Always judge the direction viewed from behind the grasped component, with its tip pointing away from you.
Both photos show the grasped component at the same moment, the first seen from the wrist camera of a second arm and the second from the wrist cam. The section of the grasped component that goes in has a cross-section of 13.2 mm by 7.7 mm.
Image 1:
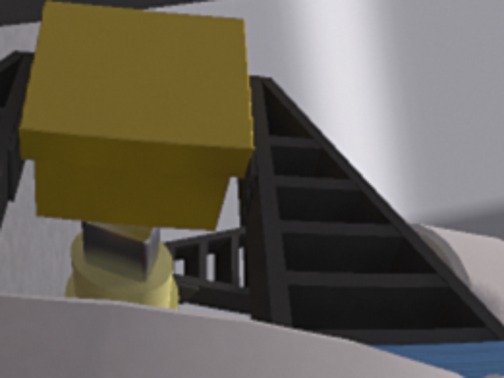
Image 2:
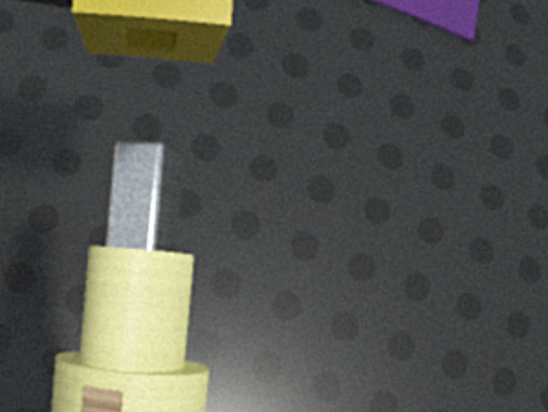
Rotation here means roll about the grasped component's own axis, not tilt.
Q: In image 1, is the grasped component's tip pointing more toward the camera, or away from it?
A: Toward

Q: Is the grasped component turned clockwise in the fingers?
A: No

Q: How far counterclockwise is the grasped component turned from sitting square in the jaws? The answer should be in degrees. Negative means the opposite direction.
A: 18
